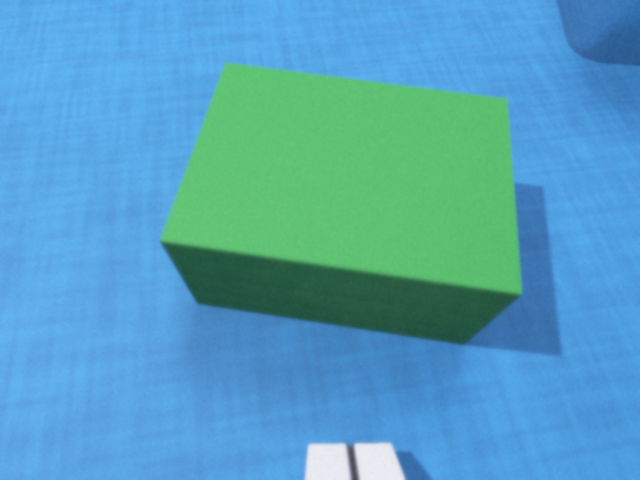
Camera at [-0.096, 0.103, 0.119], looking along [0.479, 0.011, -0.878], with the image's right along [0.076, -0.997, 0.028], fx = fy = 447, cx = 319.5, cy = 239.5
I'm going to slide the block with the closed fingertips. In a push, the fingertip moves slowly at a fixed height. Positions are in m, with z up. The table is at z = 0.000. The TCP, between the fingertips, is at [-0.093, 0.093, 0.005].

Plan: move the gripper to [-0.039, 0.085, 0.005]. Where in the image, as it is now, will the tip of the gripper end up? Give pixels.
[384, 260]

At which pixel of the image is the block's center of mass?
[346, 205]

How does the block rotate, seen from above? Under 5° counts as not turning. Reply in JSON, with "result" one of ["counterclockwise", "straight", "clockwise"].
{"result": "counterclockwise"}

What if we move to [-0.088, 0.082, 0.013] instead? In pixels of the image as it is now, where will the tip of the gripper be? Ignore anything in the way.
[404, 449]
